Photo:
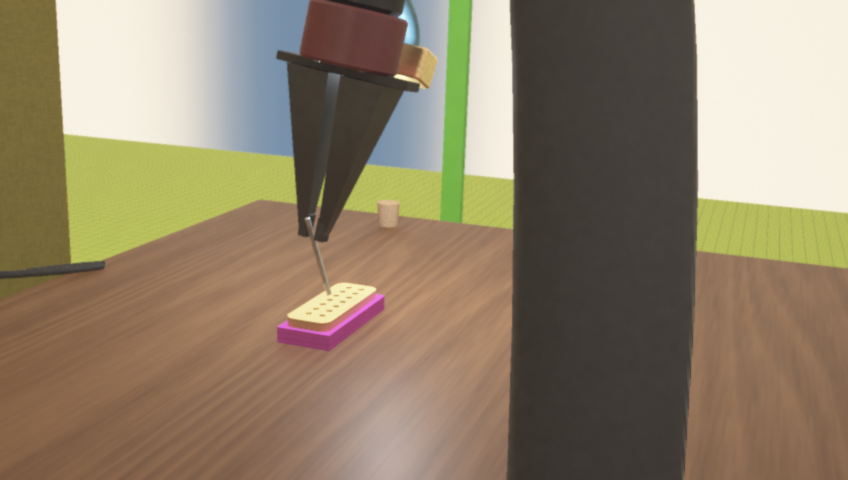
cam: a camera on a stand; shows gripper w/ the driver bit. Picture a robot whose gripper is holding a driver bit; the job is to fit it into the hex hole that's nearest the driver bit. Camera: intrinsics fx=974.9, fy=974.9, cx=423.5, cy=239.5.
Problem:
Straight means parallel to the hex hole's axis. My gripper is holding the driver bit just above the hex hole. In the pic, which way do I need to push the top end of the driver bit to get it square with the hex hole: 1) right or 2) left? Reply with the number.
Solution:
1

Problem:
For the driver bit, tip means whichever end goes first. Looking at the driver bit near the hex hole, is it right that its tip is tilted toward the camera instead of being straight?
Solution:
No

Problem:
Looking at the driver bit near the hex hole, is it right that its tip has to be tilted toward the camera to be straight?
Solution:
Yes

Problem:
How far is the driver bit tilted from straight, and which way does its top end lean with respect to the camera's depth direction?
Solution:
4 degrees, top end toward the camera
